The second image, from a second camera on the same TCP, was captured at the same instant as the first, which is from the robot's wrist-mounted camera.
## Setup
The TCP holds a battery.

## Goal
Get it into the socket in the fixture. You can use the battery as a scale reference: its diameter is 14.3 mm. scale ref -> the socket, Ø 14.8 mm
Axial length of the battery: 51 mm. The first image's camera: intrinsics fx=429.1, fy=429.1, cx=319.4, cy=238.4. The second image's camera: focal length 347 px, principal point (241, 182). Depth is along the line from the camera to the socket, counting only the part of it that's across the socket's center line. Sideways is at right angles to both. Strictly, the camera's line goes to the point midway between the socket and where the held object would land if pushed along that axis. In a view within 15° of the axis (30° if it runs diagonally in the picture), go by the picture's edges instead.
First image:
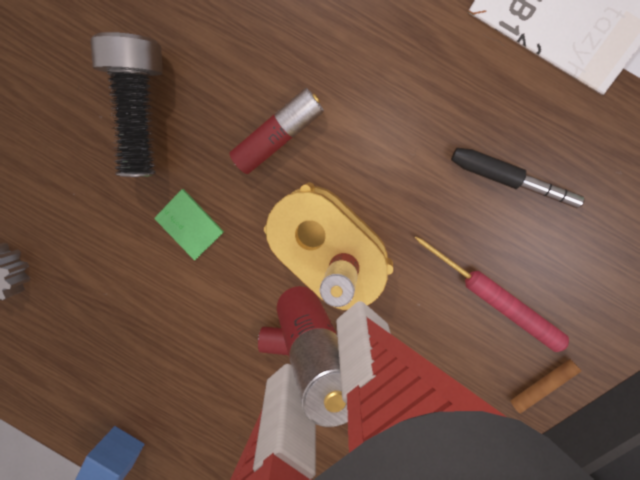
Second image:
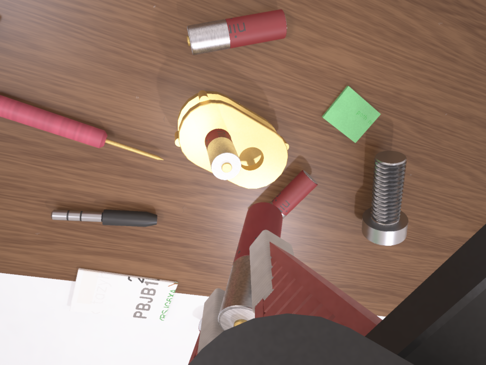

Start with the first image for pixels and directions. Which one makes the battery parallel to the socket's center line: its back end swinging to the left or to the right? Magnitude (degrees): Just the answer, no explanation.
20° left

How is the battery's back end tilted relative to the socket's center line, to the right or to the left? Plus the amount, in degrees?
20° right

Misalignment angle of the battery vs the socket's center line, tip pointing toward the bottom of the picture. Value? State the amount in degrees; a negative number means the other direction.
-2

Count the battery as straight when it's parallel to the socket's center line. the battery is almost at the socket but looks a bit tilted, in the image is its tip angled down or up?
its tip is angled up.

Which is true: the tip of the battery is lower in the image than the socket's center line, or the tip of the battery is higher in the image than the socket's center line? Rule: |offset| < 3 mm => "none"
Lower

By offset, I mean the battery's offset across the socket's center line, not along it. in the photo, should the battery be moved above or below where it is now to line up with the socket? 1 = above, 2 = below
1
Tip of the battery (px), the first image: (298, 306)
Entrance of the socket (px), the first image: (310, 235)
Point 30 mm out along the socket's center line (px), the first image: (297, 251)
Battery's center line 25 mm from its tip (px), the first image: (312, 343)
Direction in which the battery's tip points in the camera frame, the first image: [-0.21, -0.26, 0.94]
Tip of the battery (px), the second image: (264, 216)
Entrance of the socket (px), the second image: (251, 159)
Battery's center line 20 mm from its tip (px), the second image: (257, 250)
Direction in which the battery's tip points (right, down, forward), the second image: [0.17, -0.50, 0.85]
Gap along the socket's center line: 67.0 mm
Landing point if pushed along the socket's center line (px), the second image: (236, 149)
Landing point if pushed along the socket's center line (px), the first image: (325, 252)

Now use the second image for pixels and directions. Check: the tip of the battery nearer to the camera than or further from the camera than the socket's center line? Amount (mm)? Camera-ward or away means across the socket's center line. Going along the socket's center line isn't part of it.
9.7 mm nearer

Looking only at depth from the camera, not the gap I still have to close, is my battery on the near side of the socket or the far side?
It's on the near side.
